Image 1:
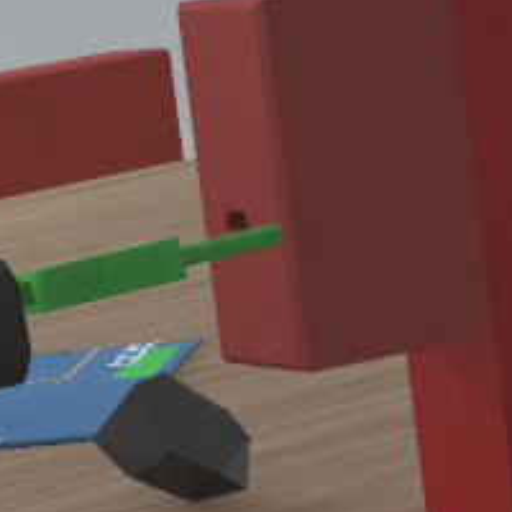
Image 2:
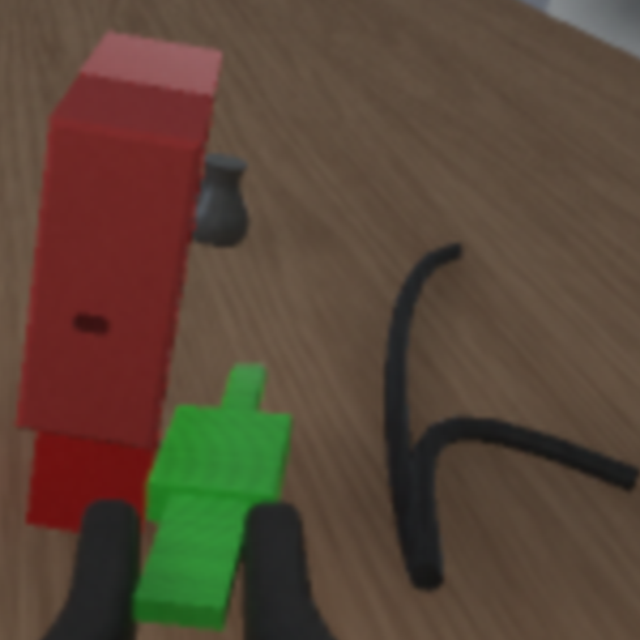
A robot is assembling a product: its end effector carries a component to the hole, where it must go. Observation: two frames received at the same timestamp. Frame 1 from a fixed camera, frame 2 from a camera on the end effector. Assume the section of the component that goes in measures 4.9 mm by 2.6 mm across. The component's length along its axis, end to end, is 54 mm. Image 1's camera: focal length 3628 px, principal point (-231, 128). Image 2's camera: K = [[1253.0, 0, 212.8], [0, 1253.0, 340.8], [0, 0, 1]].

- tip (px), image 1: (273, 234)
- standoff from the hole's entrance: 9 mm
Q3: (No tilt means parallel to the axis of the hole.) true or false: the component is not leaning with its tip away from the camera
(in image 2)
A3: true
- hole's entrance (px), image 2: (91, 324)
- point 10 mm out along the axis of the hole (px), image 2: (81, 352)
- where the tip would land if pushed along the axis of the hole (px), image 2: (251, 346)
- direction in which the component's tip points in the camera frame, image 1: [0.93, -0.20, 0.29]
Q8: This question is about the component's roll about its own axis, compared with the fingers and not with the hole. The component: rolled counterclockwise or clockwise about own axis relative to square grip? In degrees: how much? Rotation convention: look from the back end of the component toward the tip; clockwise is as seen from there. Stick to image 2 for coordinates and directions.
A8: Can't tell exactly from this view: probably between 25° clockwise and 5° counterclockwise. A closer look or another angle would help.
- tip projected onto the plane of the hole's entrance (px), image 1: (333, 223)
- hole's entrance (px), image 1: (236, 221)
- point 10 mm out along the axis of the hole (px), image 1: (171, 234)
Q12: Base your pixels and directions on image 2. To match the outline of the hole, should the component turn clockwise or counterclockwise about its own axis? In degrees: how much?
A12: Hard to tell from this view: probably between 16° clockwise and 14° counterclockwise. A closer look or another angle would help.
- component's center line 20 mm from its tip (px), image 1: (127, 269)
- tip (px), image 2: (249, 372)
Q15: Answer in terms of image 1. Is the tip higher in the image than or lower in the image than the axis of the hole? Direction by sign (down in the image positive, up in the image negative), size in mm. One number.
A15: 2
